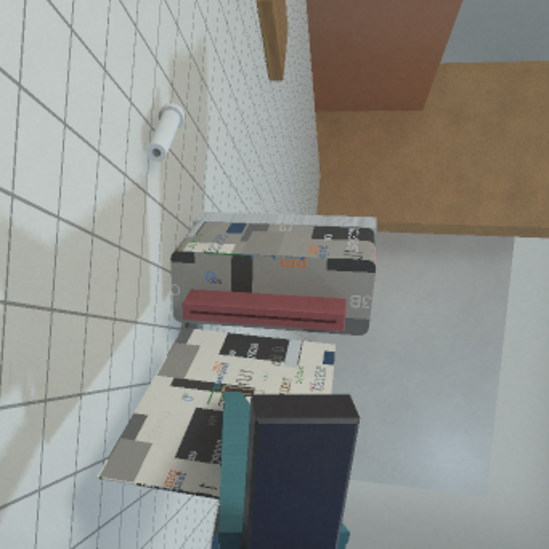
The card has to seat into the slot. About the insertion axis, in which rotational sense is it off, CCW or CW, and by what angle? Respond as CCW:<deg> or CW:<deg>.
CW:2
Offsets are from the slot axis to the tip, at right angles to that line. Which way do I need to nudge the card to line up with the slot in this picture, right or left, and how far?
Left, 1.0 mm
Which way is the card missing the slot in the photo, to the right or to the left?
It's missing it to the right.
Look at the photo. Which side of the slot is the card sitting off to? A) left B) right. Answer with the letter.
B
